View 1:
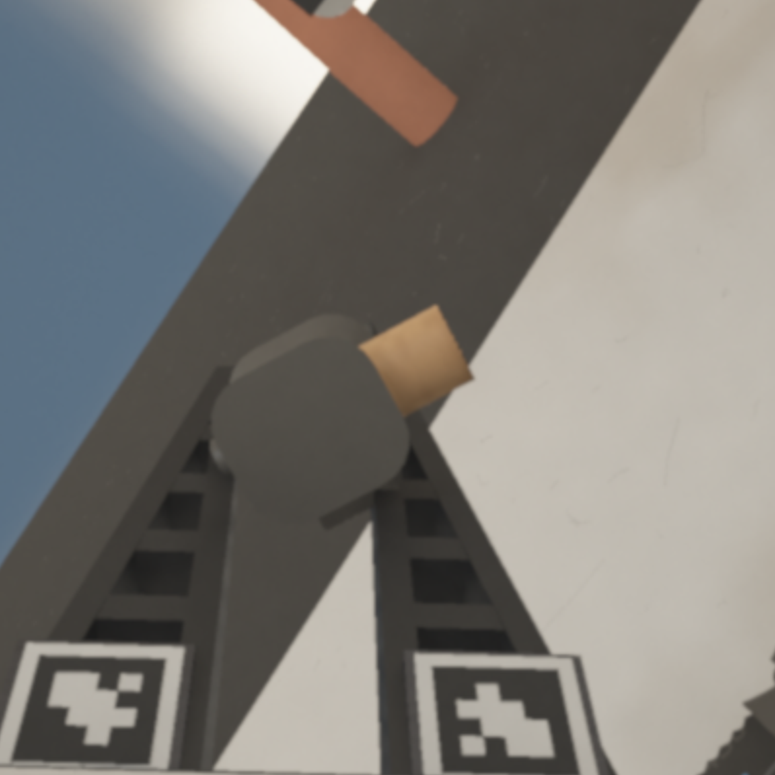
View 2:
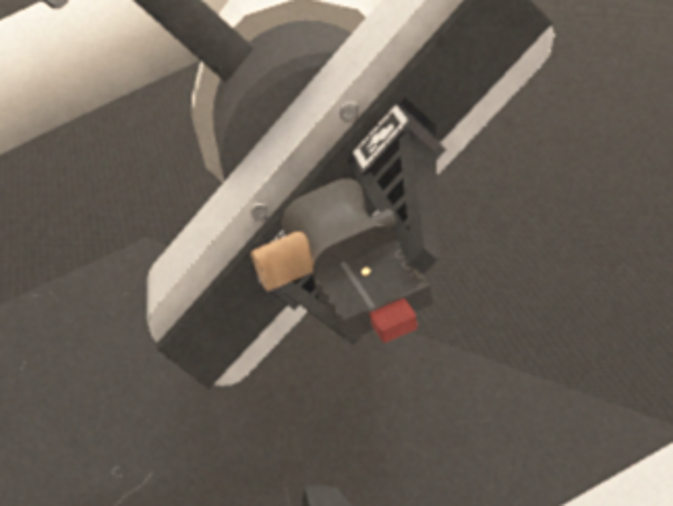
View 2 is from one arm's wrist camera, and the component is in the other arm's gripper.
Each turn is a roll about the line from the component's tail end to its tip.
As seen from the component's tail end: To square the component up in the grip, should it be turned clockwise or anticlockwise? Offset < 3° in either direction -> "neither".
Clockwise

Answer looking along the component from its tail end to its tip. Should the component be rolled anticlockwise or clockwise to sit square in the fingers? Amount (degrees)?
Clockwise, 30°

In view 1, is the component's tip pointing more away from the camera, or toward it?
Away
